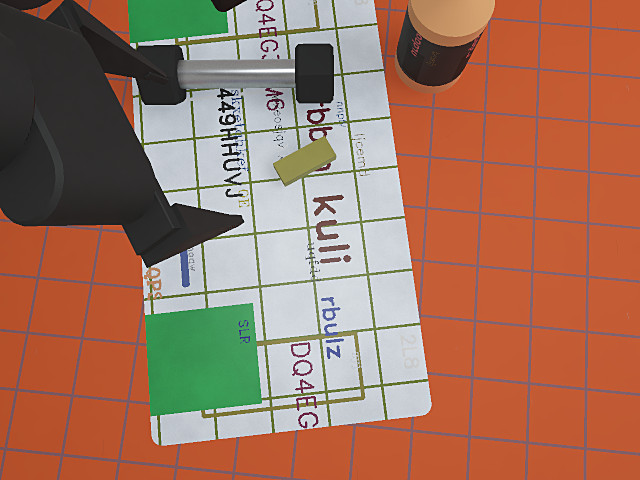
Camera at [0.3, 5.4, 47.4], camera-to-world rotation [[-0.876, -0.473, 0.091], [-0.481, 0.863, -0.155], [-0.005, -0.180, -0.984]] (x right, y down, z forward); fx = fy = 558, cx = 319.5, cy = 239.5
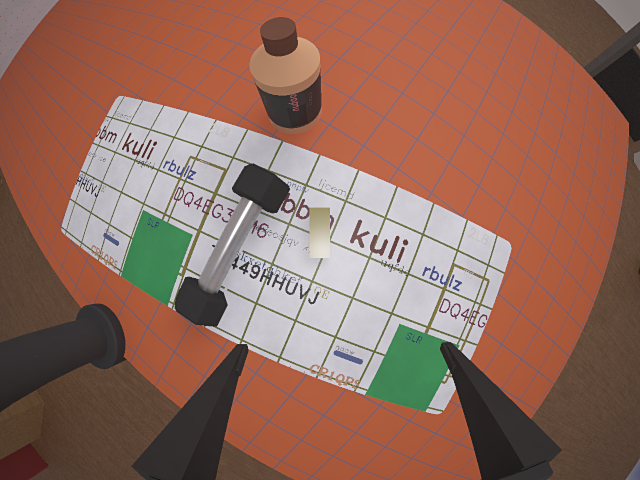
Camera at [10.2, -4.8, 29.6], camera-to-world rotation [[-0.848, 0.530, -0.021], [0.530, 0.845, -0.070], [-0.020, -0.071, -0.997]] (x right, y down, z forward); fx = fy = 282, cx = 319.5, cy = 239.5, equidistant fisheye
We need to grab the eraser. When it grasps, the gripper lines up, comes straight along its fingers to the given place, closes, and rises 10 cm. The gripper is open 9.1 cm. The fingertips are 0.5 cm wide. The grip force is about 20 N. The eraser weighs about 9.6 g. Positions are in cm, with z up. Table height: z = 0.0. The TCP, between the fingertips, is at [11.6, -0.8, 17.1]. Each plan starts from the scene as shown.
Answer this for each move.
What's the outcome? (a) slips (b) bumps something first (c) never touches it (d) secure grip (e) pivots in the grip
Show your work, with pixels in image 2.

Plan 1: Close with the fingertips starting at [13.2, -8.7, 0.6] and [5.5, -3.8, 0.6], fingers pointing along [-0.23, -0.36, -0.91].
Open fingertips: [281, 243] and [369, 244]
Their height above the table: 0.6 cm
Way in: clear.
The fingers overlap it by 0.6 cm from their tips.
Width at the pads: 2.1 cm
Once gripped, the pads press on it about 5° from head-on.
Weight: about 9.6 g
Center of mass: [319, 233]
The pads can hold that.
Answer: d

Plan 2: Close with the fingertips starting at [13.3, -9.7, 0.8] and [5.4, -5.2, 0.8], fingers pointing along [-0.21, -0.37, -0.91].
Open fingertips: [275, 235] and [363, 231]
Their height above the table: 0.8 cm
Way in: clear.
The fingers overlap it by 0.5 cm from their tips.
Width at the pads: 2.0 cm
Once gripped, the pads press on it head-on.
Weight: about 9.6 g
Center of mass: [319, 233]
The pads can hold that.
Answer: d

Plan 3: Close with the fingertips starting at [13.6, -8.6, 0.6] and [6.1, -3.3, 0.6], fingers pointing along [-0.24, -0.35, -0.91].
Open fingertips: [279, 246] and [366, 251]
Their height above the table: 0.6 cm
Way in: clear.
The fingers overlap it by 0.7 cm from their tips.
Width at the pads: 2.1 cm
Once gripped, the pads press on it about 5° from head-on.
Weight: about 9.6 g
Center of mass: [319, 233]
The pads can hold that.
Answer: d

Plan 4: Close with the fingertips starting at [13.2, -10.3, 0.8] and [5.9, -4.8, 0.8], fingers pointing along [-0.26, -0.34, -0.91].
Open fingertips: [273, 230] and [361, 238]
Their height above the table: 0.8 cm
Way in: clear.
The fingers overlap it by 0.5 cm from their tips.
Width at the pads: 2.1 cm
Once gripped, the pads press on it head-on.
Weight: about 9.6 g
Center of mass: [319, 233]
The pads can hold that.
Answer: d
